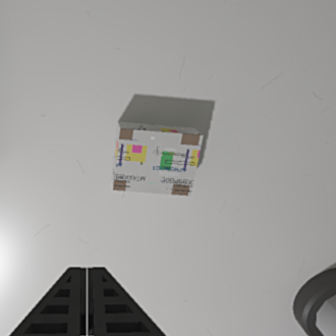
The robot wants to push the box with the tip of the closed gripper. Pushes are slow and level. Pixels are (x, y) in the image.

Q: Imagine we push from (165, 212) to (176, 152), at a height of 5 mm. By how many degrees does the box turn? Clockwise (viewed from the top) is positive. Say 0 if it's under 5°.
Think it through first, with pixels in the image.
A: In the image, it goes mostly up.
The center of mass is at (154, 158).
The push's line passes right of the center of mass.
Pushing up, right of the center of mass, turns it counterclockwise.
Answer: -27
